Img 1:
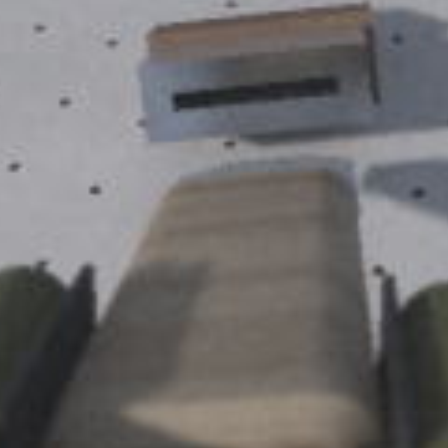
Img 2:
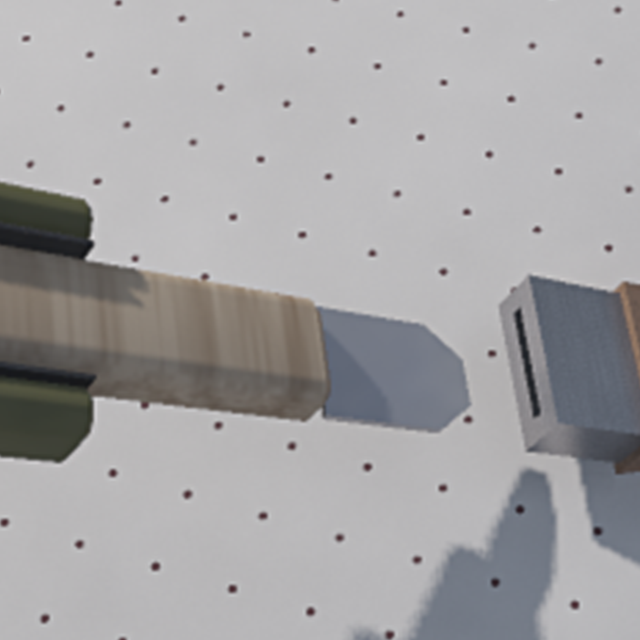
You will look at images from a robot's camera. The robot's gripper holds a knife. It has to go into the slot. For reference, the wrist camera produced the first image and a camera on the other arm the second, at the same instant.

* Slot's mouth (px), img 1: (254, 93)
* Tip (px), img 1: (269, 161)
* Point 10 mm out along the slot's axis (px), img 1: (250, 106)
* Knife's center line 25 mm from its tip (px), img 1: (261, 205)
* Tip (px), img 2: (466, 383)
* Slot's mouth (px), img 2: (526, 362)
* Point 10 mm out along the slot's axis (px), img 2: (483, 355)
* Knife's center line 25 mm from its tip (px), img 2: (352, 366)
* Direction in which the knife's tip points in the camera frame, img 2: [0.82, 0.07, 0.57]
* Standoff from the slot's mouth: 9.7 mm
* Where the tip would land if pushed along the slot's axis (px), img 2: (507, 389)
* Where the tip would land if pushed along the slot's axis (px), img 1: (272, 146)
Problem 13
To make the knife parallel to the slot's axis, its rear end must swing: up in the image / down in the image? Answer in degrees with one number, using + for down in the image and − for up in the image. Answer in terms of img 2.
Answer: 0
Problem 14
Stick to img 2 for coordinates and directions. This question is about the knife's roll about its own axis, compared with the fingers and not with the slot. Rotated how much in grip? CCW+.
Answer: +8°
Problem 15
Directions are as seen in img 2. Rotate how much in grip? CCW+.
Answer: -8°
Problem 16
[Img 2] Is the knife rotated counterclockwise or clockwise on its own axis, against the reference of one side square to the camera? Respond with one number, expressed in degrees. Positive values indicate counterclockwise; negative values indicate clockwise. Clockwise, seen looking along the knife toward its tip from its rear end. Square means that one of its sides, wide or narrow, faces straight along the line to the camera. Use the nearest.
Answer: 33
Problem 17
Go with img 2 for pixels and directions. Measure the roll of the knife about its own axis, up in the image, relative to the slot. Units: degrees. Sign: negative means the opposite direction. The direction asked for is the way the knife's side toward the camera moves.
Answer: 0
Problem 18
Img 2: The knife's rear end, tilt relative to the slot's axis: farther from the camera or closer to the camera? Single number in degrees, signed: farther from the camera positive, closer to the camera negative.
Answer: -1
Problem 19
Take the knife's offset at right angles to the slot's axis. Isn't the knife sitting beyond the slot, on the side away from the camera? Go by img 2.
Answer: Yes
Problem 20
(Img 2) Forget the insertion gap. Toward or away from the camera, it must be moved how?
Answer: Toward the camera
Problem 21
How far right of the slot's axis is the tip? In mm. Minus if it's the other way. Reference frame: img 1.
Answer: 2.5
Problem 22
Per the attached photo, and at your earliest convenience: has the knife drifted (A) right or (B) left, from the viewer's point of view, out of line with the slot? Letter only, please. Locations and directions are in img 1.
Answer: A
